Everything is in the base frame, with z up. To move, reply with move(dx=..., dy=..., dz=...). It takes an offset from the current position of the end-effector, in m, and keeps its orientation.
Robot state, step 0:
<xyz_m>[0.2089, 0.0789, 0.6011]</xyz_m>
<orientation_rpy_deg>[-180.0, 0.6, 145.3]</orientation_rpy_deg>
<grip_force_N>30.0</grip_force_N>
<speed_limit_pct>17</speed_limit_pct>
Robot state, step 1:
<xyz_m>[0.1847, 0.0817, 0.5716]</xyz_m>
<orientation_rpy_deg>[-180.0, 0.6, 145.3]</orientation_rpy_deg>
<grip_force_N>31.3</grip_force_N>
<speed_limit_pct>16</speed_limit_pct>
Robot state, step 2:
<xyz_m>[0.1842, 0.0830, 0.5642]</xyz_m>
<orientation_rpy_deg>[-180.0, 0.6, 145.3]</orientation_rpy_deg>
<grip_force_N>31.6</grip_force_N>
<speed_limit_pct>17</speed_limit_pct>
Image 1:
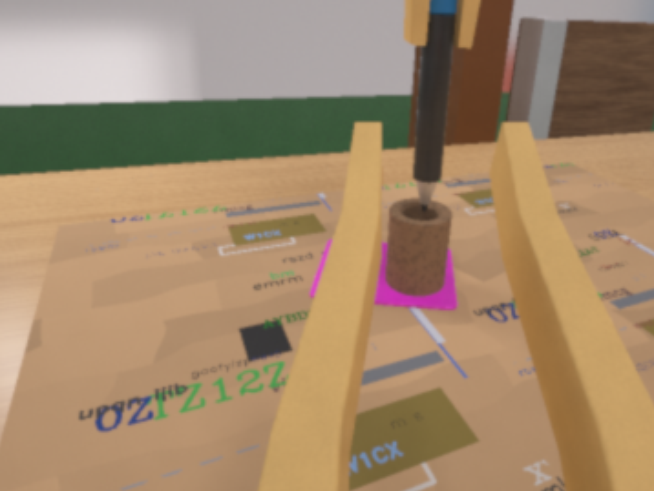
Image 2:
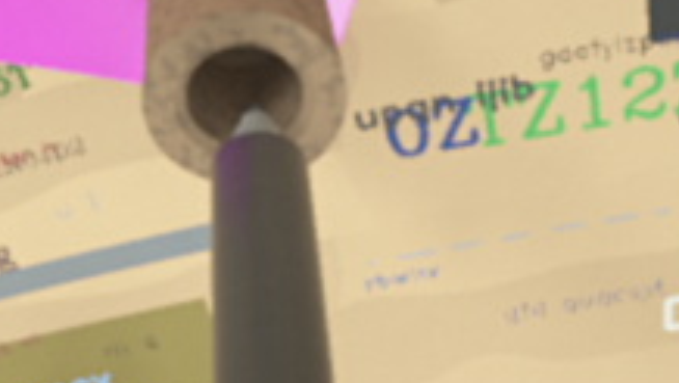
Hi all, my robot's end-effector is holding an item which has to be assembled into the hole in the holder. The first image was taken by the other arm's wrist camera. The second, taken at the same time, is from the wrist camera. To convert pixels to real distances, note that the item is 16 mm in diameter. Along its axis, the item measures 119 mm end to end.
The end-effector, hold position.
move(dx=0.0000, dy=0.0000, dz=0.0000)
